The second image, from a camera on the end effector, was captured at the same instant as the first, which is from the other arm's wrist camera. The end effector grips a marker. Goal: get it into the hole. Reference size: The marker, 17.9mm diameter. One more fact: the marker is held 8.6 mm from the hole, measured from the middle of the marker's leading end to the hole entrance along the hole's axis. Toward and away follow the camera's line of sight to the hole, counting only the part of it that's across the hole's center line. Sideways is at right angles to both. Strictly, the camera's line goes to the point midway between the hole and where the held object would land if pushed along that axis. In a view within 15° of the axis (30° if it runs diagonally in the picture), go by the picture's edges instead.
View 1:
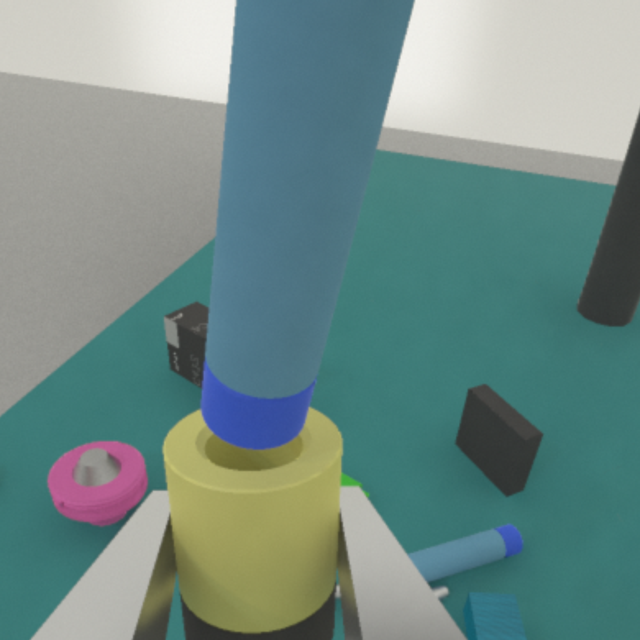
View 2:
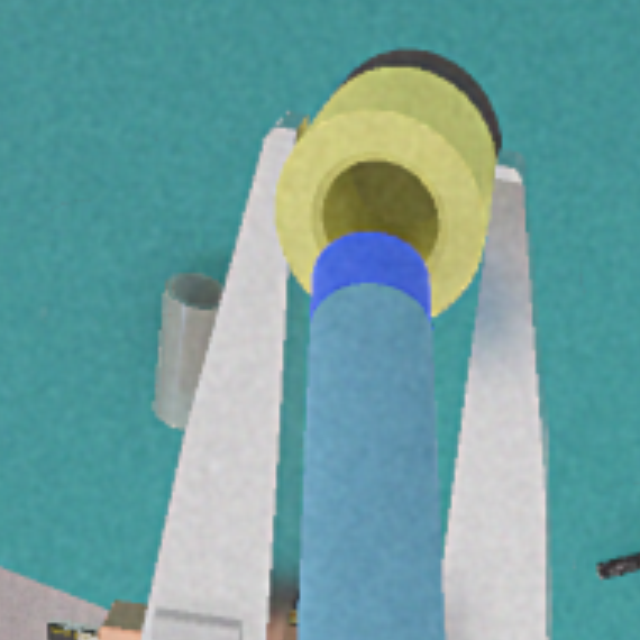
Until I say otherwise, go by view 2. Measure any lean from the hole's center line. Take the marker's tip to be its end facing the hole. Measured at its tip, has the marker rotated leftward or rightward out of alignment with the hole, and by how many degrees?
Leftward, 14°
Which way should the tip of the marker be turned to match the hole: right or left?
Right
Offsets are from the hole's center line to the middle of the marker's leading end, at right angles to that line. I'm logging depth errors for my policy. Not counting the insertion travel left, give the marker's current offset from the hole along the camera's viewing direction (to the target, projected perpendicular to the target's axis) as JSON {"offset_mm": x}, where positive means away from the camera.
{"offset_mm": 5}
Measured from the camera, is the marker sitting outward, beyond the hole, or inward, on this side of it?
Outward
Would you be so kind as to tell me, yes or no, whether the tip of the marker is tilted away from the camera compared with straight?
No
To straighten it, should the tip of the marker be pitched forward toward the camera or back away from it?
The tip should be pitched back away from the camera.
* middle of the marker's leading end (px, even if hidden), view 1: (253,412)
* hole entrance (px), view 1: (254,438)
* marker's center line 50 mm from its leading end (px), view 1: (304,120)
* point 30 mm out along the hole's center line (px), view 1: (248,282)
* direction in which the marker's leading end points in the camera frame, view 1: [-0.21, 0.70, 0.68]
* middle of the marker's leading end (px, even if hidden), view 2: (371,279)
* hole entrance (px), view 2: (379,224)
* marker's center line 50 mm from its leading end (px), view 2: (371,521)
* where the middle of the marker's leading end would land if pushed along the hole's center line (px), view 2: (378,261)
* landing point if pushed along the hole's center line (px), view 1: (255,454)
